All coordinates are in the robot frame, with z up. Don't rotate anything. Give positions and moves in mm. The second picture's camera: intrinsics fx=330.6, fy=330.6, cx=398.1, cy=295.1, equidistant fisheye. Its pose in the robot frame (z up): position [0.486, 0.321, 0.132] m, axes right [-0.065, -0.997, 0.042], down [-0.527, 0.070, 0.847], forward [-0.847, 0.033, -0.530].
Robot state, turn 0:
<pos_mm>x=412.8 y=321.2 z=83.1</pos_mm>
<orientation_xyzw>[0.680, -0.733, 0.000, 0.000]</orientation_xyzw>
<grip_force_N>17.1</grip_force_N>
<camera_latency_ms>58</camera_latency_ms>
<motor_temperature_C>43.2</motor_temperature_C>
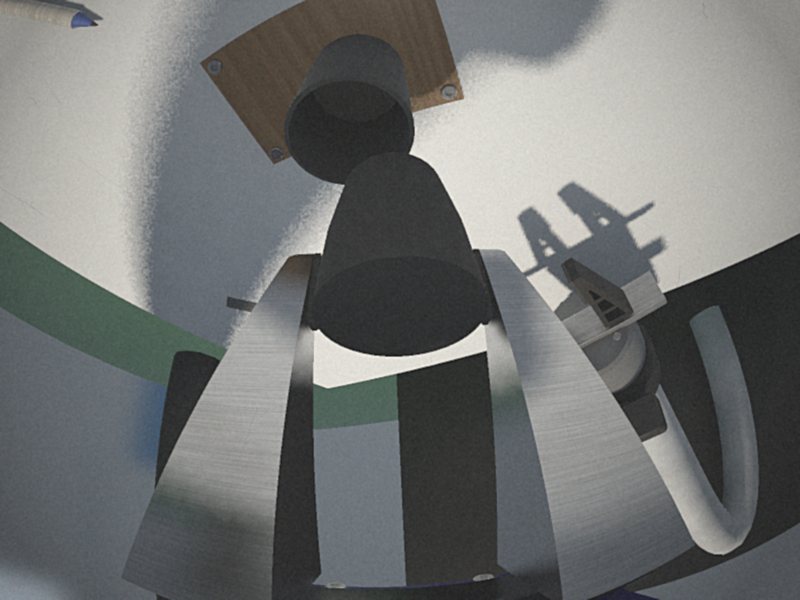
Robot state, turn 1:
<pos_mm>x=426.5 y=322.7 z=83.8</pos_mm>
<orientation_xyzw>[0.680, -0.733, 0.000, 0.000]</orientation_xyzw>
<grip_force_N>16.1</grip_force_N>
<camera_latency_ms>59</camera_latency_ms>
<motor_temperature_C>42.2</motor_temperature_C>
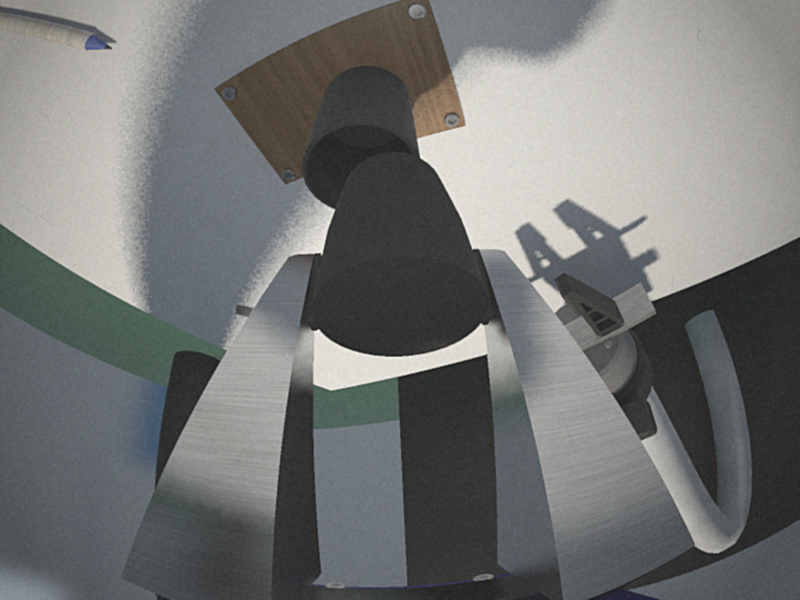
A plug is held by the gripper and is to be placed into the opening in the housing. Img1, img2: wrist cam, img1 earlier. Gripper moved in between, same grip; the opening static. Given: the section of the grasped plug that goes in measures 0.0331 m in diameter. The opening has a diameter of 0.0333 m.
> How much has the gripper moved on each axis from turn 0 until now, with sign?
x=13.7 y=1.5 z=0.7

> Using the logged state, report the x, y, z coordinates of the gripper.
x=426.5 y=322.7 z=83.8

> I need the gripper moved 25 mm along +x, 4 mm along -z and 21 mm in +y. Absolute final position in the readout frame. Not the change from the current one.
x=451.5 y=343.7 z=79.8
